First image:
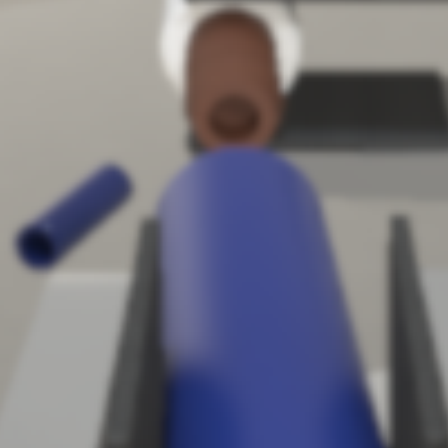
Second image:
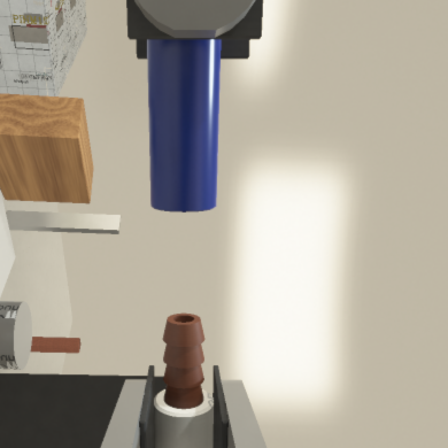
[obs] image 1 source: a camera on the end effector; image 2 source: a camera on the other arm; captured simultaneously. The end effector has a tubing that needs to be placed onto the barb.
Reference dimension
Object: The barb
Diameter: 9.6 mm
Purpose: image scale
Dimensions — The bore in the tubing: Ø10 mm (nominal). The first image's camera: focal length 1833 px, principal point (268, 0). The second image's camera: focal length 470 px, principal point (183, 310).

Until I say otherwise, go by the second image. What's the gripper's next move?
Swing the tubing's rear end 2.5 degrees away from the camera, pivoting on its leading end. Then guide it straight on.
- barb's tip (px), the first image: (234, 119)
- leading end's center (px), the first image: (238, 226)
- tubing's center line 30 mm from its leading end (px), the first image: (267, 412)
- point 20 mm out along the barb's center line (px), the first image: (237, 203)
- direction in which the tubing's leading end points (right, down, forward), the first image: [-0.08, -0.28, 0.96]
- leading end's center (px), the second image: (183, 206)
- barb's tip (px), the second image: (183, 318)
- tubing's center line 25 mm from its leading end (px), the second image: (183, 71)
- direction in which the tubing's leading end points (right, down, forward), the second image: [0.00, 0.93, 0.37]
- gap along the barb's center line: 0.0247 m
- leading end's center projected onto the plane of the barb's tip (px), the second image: (183, 318)
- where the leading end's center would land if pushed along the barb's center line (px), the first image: (234, 119)
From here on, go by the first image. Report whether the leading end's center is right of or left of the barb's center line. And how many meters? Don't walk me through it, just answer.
0.0000 m
